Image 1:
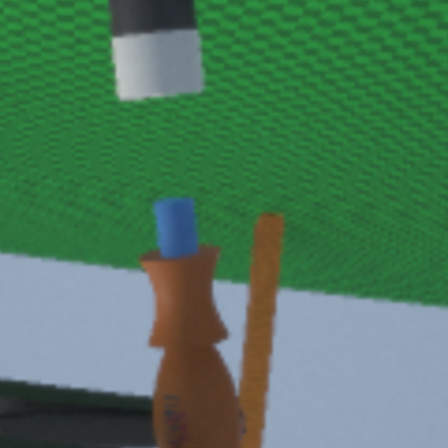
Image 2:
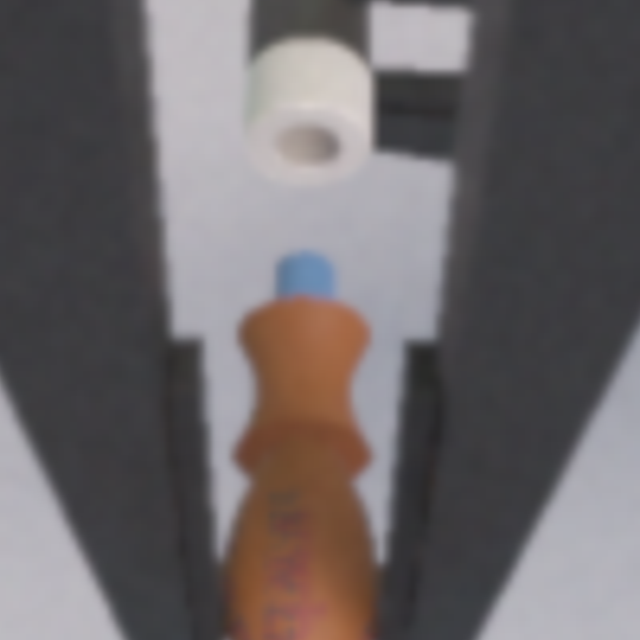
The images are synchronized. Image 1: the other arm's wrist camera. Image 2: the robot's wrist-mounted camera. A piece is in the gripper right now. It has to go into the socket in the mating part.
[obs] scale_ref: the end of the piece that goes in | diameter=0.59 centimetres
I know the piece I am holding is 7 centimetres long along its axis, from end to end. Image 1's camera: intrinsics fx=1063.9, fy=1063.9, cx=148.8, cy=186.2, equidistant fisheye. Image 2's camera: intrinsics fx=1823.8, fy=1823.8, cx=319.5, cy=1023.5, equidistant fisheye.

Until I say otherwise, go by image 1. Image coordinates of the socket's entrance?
[161, 95]
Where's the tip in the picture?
[173, 200]
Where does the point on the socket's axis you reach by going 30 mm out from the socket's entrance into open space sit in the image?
[183, 291]
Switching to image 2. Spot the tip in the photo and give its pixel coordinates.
[304, 268]
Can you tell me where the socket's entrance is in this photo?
[306, 147]
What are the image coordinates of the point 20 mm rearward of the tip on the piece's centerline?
[302, 441]
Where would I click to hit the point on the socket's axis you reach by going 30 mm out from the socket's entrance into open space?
[303, 388]
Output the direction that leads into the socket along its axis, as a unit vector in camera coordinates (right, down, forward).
[0.01, -0.97, 0.25]
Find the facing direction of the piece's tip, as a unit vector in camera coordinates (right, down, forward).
[0.01, -0.97, 0.25]
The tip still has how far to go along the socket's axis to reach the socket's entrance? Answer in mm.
15.9 mm
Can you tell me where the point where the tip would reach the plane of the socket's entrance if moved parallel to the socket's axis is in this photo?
[306, 147]
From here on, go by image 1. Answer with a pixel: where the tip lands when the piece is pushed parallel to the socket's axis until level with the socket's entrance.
[162, 94]
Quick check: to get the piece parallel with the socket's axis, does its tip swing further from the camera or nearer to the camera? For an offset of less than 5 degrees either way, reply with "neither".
neither
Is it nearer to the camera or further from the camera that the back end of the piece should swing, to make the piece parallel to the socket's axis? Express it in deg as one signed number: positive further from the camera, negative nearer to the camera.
0
